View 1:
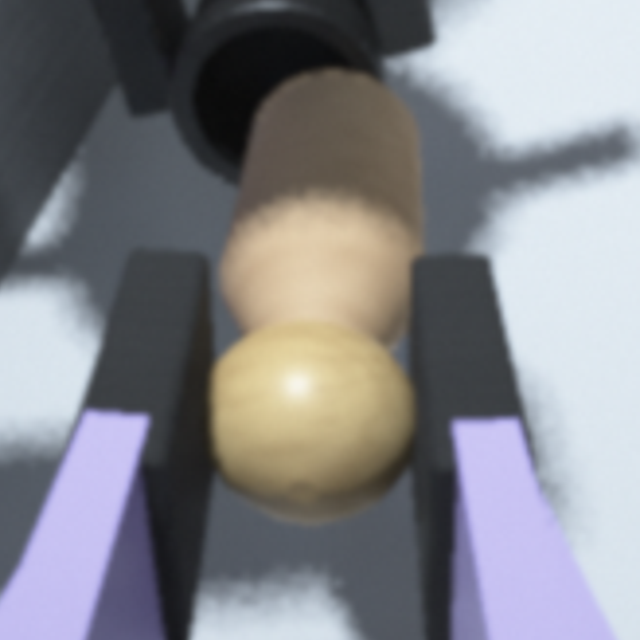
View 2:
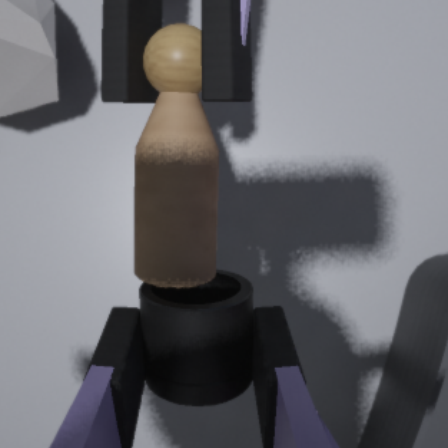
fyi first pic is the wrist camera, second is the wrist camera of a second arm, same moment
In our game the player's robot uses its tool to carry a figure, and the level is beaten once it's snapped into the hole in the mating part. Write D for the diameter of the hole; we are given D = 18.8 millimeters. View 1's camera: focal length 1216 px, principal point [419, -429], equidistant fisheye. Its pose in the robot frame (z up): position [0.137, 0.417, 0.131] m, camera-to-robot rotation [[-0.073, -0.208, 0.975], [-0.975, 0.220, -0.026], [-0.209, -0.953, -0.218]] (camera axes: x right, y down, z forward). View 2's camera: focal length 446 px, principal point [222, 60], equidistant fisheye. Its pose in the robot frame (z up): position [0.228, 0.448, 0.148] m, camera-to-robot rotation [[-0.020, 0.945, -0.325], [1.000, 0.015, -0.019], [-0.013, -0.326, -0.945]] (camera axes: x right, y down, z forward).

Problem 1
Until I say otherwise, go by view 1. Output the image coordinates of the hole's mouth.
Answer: [277, 104]
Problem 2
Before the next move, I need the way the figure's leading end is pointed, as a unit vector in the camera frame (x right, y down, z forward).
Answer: [-0.02, -0.02, 1.00]
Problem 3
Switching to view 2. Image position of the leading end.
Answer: [174, 274]
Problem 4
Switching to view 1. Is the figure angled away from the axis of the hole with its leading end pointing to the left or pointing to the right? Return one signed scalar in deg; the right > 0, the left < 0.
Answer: 1.9
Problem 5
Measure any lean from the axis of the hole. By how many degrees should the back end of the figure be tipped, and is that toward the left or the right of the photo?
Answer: 1.9°, toward the right.
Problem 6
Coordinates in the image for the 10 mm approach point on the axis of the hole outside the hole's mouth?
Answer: [272, 144]
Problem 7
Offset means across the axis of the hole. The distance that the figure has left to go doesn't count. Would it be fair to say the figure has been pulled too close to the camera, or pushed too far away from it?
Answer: pushed
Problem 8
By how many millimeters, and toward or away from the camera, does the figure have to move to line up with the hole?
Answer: 4 mm toward the camera.
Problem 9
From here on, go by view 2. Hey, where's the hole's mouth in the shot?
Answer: [196, 286]
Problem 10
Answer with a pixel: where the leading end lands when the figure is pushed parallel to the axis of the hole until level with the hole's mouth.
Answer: [174, 276]
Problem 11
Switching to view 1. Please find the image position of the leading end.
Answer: [336, 143]
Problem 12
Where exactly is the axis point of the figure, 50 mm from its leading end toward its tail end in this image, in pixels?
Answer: [307, 444]
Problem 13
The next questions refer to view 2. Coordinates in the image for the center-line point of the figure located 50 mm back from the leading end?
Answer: [180, 48]
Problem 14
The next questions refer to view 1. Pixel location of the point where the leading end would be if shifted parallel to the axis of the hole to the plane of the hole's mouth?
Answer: [336, 140]
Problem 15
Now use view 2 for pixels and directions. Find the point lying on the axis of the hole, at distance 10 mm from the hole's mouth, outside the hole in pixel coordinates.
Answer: [194, 242]
